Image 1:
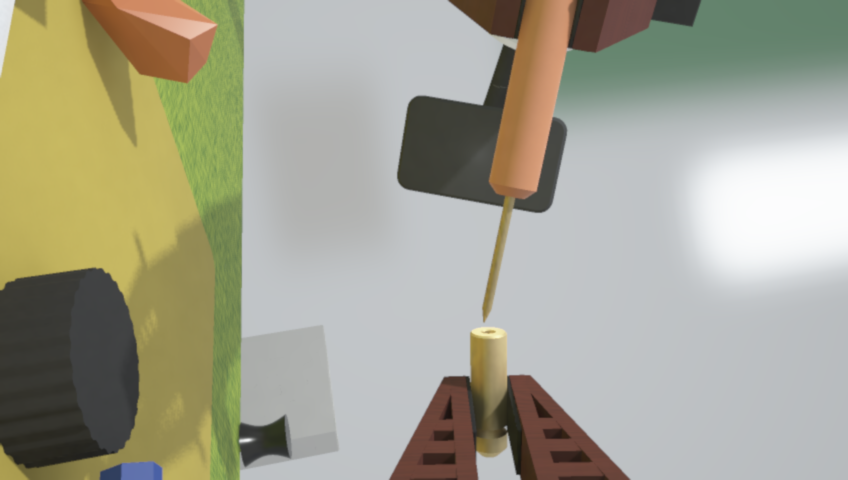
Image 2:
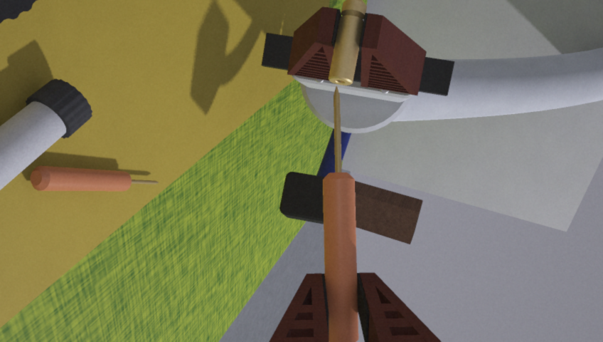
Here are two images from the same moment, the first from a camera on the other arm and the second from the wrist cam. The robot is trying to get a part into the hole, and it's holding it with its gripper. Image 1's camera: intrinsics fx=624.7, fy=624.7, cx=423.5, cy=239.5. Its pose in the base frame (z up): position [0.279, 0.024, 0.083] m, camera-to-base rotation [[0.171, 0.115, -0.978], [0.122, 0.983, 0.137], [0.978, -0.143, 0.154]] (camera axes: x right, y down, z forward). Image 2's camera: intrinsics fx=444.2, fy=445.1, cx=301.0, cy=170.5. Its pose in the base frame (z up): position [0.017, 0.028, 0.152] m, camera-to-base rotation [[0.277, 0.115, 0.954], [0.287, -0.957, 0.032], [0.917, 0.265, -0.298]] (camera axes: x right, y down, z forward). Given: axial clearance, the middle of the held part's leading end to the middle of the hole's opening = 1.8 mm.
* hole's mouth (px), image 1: x=488, y=331
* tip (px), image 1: x=483, y=322
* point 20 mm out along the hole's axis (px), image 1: x=487, y=238
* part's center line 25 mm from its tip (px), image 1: x=507, y=208
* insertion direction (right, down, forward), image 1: [0.02, 0.99, 0.12]
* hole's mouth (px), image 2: x=340, y=81
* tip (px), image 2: x=336, y=86
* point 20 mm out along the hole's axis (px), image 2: x=328, y=143
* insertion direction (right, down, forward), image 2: [0.19, -0.98, 0.06]
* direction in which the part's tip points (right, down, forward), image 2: [-0.02, -1.00, 0.07]
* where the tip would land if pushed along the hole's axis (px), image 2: x=337, y=80
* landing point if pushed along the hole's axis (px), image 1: x=483, y=330

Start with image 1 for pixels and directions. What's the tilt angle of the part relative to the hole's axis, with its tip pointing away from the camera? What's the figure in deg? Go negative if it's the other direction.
0

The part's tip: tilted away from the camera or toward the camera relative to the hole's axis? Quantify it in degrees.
0°

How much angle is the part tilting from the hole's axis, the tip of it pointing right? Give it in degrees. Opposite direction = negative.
-12

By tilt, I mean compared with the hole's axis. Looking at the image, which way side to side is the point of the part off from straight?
Left

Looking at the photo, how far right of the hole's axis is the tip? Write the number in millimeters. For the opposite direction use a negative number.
-0.9

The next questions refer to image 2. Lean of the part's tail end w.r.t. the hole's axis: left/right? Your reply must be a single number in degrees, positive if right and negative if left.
+12

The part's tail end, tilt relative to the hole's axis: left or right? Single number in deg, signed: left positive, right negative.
-12
